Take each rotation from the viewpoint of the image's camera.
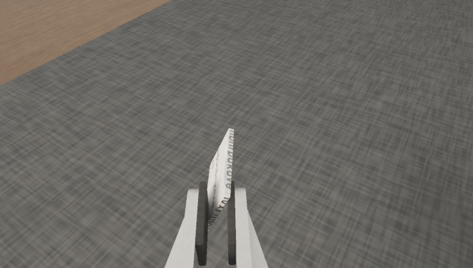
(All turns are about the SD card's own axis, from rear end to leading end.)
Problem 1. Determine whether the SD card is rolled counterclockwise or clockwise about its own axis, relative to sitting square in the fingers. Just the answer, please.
clockwise
